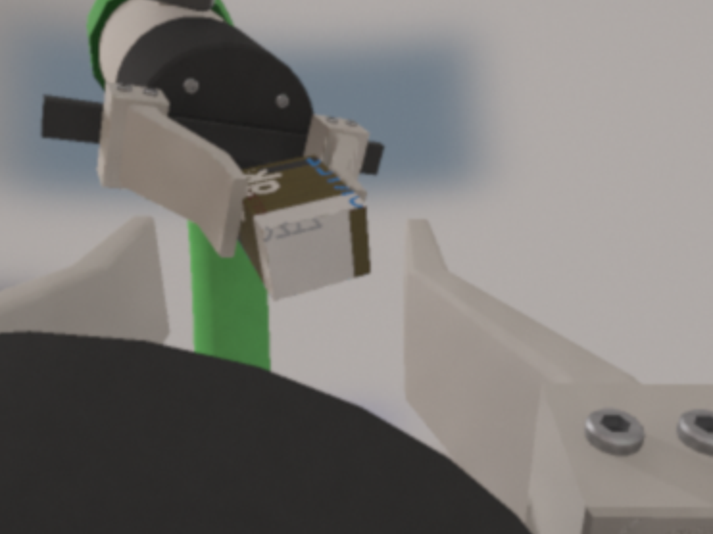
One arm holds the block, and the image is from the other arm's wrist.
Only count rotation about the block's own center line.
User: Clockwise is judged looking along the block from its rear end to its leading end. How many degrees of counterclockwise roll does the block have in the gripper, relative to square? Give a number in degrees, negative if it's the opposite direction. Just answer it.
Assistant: -19
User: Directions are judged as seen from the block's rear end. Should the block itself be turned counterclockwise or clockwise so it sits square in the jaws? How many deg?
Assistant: Counterclockwise, 19°
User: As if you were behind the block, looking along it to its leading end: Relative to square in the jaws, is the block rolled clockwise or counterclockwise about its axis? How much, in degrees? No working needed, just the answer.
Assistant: Clockwise, 19°
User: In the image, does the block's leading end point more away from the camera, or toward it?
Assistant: Toward
